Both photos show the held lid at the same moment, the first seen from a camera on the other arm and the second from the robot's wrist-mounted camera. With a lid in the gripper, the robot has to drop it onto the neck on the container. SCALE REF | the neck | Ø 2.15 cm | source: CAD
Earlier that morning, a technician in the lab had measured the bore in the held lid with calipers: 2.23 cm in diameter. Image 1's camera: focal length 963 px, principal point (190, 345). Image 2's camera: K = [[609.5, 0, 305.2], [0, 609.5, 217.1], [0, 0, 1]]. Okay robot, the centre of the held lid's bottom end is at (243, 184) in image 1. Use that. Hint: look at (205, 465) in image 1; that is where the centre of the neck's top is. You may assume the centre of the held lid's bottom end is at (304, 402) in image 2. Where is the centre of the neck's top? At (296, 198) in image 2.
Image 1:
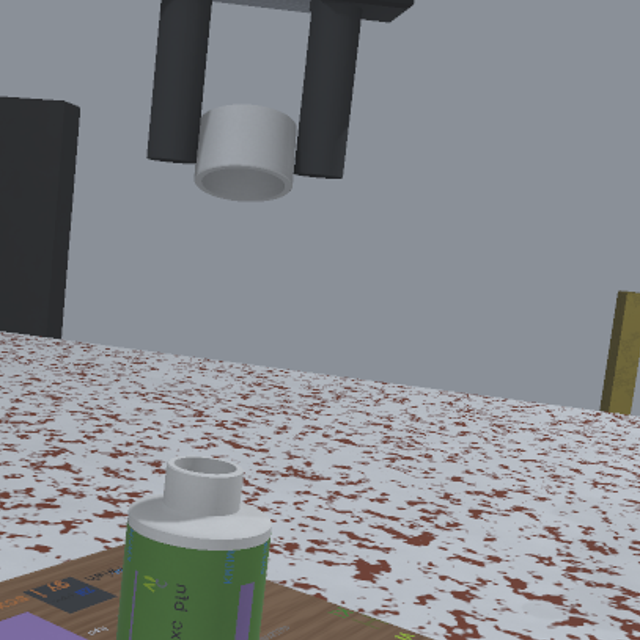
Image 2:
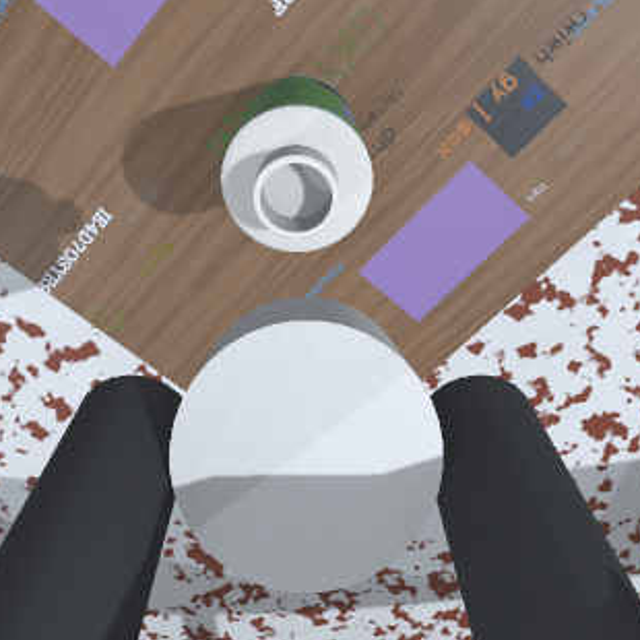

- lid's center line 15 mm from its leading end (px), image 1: (247, 132)
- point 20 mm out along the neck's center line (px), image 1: (212, 395)
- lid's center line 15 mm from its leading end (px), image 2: (306, 449)
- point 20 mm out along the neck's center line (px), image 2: (294, 226)
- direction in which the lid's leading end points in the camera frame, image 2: [-0.02, -0.01, 1.00]
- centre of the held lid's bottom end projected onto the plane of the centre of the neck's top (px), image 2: (305, 205)
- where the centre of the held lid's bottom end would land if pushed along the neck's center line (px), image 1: (213, 467)

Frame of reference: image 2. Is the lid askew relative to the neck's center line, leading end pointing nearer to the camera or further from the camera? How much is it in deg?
further, 19°

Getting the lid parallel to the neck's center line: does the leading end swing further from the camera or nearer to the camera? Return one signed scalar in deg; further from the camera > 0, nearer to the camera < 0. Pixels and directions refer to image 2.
-19

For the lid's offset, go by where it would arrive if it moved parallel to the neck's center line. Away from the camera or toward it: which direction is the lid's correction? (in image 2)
Toward the camera.

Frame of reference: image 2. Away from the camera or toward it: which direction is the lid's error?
Away from the camera.

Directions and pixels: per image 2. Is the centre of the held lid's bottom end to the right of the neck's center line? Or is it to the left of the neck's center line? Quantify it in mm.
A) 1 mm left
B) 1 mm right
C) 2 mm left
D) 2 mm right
D

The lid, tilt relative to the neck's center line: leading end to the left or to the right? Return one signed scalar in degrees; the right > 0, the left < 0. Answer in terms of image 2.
0

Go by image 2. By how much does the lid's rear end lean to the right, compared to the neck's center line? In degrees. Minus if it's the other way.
0
